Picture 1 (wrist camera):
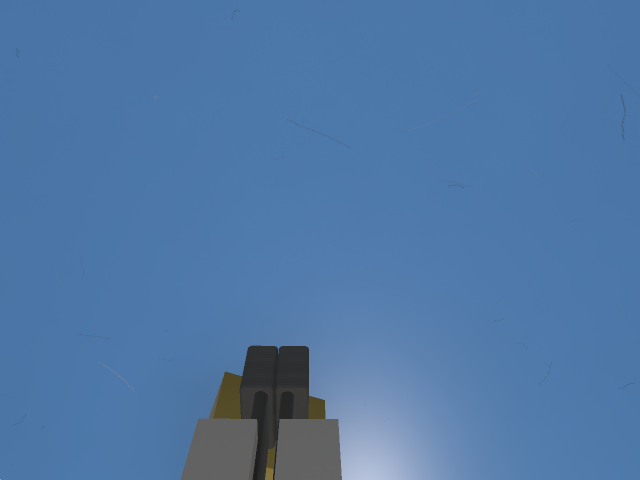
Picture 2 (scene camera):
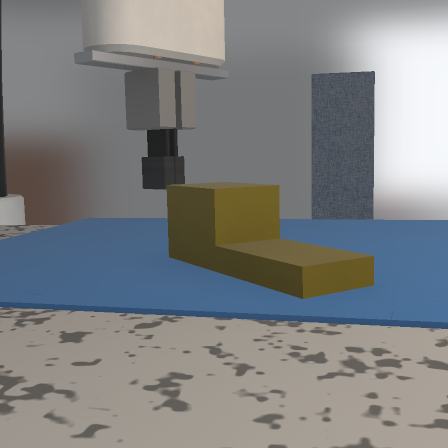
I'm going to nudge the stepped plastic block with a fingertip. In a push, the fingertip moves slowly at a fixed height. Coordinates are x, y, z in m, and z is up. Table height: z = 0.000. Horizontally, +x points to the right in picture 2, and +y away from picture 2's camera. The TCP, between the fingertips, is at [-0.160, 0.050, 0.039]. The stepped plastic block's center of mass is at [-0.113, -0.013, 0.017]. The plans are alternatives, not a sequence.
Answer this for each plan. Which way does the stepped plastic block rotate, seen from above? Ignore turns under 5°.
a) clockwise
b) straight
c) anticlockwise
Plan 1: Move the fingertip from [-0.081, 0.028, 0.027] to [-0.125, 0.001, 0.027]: c
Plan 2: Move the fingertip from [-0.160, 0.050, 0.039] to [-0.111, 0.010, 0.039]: a
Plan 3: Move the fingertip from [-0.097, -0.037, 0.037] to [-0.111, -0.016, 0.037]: b
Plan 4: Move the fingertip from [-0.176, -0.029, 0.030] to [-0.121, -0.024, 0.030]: c
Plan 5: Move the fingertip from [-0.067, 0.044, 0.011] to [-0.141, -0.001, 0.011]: c
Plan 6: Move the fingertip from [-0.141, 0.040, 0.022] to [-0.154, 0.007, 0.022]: c
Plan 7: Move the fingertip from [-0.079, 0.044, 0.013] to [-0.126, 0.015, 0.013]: c
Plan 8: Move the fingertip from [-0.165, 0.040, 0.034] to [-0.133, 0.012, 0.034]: b
